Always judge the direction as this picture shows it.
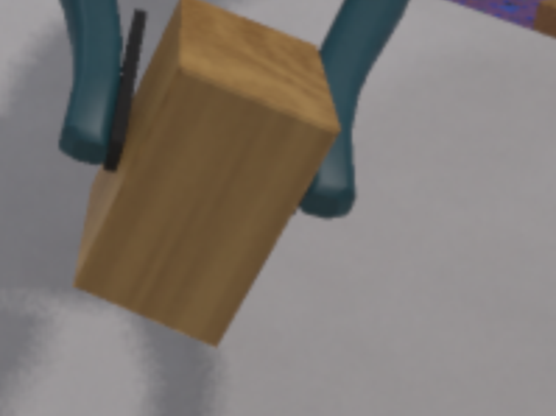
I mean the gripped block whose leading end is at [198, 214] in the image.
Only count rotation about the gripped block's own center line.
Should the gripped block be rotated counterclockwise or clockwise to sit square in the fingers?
counterclockwise

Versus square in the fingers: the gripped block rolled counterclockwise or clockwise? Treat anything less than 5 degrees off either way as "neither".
clockwise
